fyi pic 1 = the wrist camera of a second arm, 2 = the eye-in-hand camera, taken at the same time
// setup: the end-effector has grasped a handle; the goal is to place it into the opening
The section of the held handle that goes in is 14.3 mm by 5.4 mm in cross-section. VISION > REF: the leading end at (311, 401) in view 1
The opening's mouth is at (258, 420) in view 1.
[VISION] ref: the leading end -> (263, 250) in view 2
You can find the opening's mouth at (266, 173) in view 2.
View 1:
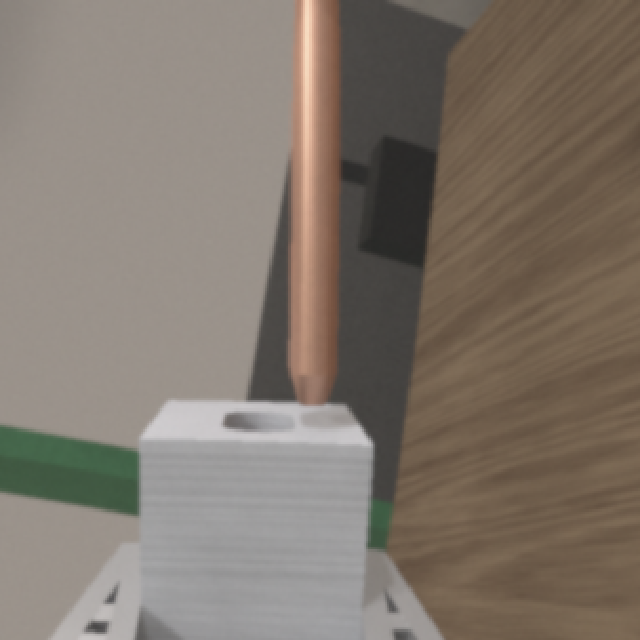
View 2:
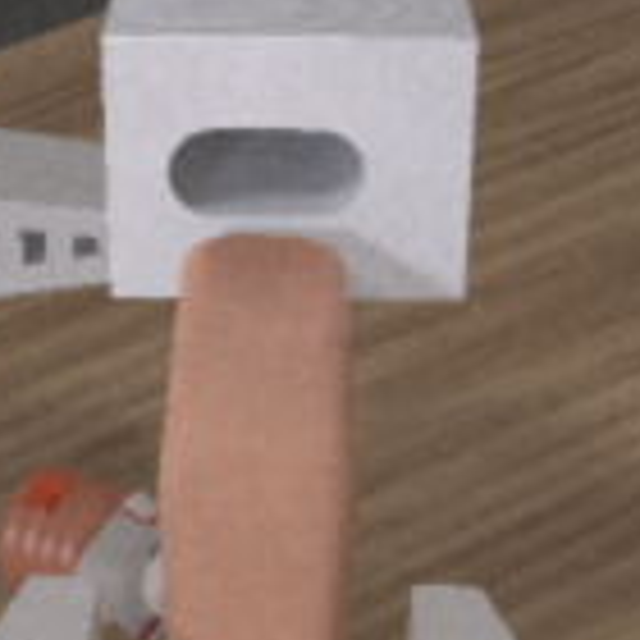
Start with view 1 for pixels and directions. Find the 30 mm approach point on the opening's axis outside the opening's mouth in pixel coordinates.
(265, 179)

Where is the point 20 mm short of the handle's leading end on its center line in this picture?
(314, 240)

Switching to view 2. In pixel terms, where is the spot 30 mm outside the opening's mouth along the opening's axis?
(262, 327)

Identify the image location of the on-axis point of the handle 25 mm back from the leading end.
(260, 379)

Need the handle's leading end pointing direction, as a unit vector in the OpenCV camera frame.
[0.03, -0.61, 0.79]

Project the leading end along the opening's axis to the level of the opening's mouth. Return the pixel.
(263, 238)

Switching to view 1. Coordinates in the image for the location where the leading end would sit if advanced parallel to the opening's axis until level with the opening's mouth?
(310, 422)

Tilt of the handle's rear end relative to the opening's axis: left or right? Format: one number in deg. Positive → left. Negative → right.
+1

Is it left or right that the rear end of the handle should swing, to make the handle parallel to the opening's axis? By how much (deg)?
1 degree right

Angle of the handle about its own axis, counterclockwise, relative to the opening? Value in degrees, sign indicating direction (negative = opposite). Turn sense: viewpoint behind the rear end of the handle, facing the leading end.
-1

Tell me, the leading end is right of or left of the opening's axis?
right

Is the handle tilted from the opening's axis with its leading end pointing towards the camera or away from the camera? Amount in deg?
0 degrees
